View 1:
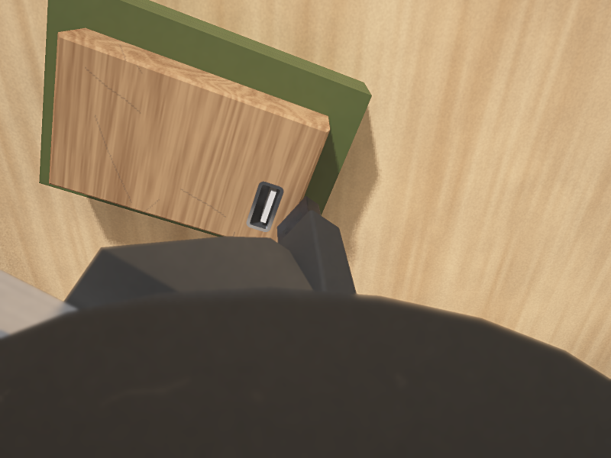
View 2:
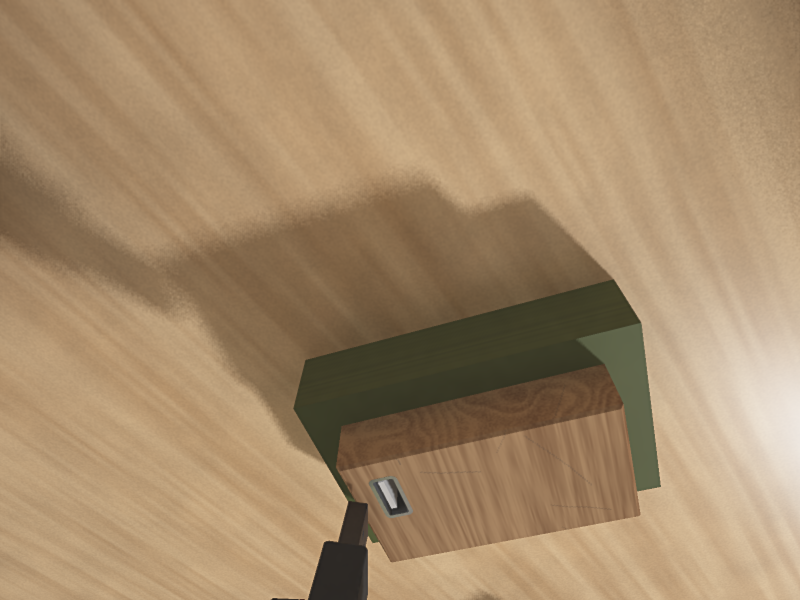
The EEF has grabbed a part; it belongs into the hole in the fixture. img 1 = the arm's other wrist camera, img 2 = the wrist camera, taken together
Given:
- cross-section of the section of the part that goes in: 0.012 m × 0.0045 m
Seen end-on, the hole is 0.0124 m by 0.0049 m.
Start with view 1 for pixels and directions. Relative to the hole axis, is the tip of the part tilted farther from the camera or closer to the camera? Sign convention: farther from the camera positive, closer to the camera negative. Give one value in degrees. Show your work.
If it were straight, the part would be seen about 28° from end-on
It's seen about 33° from end-on
Its rear end leans 33 - 28 = 5° farther from the camera, so its tip points closer to the camera
Final answer: -5
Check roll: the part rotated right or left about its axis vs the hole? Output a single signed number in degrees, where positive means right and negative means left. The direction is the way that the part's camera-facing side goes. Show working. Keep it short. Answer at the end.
Across its tip, its midline runs from [283, 231] to [312, 199]
Matched to the hole, that would run from [290, 234] to [305, 196]
So it's rolled about 20° right
Final answer: 20
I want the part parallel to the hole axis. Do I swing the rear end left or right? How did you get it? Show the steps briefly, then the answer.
Tip at [297, 215]
20 mm back along its center line: [303, 265]
If it were straight, that would be at [295, 259]
The difference has a component of 9.5 px right
At about 4.59 px/mm, that's 9.5 / 4.59 = 2.1 mm
Its rear end leans asin(2.1 / 20) = 6° that way, so its tip points left
Final answer: left
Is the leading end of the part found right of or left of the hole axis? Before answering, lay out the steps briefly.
Tip at [297, 215], hole at [264, 207]
Gap along the axis ≈ 2.4 mm
Pushed straight in, it lands at [297, 211]
Its miss has a component of 33.3 px right
Scale that way ≈ 3.82 px/mm
Offset = 33.3 / 3.82 = 8.7 mm
Final answer: right
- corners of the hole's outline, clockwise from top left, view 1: [262, 184], [280, 190], [266, 229], [249, 224]
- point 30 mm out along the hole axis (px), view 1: [250, 275]
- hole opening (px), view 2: [391, 497]
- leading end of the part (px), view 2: [358, 518]
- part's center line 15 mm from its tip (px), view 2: [343, 580]
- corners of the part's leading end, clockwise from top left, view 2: [348, 500], [368, 502], [368, 535], [349, 533]
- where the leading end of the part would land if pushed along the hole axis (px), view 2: [359, 509]
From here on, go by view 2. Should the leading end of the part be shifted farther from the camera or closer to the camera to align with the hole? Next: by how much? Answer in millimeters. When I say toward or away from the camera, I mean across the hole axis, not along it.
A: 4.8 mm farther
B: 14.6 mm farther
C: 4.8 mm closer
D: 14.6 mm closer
C
